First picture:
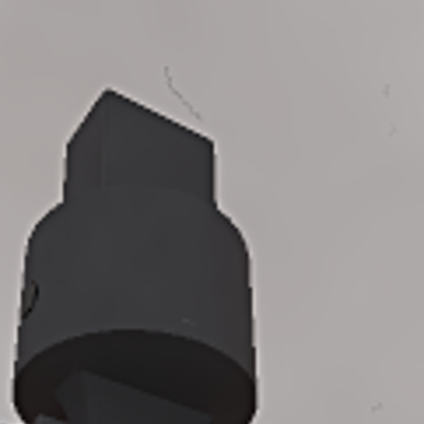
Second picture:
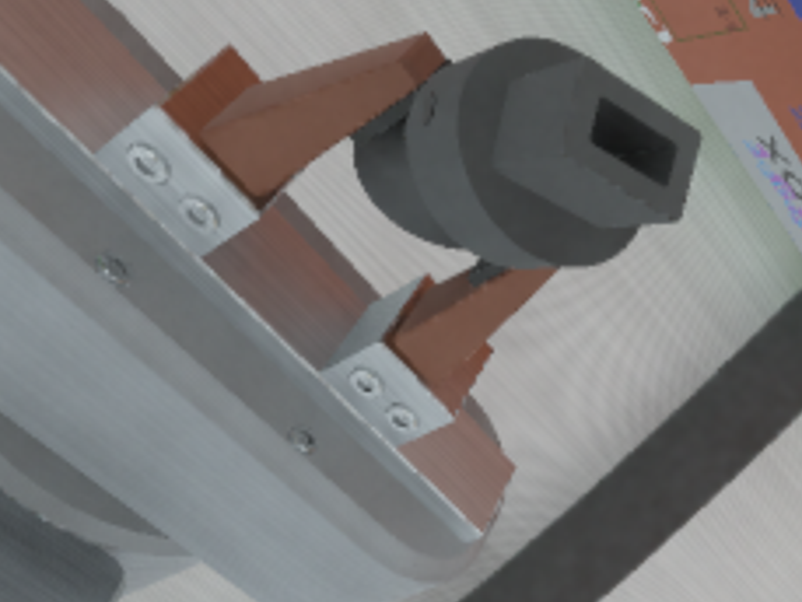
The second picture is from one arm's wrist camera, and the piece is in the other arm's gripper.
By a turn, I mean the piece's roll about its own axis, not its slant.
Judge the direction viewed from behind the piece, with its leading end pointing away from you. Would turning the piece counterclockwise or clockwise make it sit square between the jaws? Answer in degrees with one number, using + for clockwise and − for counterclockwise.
-30
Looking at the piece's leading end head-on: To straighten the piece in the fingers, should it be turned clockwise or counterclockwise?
Clockwise
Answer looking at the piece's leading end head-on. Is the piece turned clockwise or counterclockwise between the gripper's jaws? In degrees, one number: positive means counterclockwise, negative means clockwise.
30
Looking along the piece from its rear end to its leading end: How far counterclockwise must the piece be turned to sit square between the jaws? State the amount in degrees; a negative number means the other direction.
30
